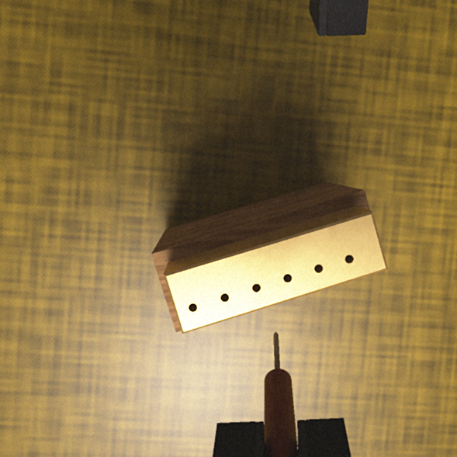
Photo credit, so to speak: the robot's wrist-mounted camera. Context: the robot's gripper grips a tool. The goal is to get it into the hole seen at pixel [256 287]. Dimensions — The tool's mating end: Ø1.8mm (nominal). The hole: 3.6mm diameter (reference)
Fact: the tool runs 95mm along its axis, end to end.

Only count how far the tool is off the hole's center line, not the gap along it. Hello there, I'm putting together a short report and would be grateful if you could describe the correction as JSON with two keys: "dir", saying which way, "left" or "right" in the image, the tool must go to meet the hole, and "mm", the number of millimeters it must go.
{"dir": "left", "mm": 4.8}
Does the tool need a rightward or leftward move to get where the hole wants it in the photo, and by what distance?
Leftward, 4.8 mm
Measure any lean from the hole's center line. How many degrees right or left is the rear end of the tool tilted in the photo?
5° left.
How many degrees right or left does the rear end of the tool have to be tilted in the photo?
5° right.
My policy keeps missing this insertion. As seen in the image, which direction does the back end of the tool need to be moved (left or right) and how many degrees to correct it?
Right, 5 degrees
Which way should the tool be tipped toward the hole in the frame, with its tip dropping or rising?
dropping
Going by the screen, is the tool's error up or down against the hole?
The error is down on the screen.
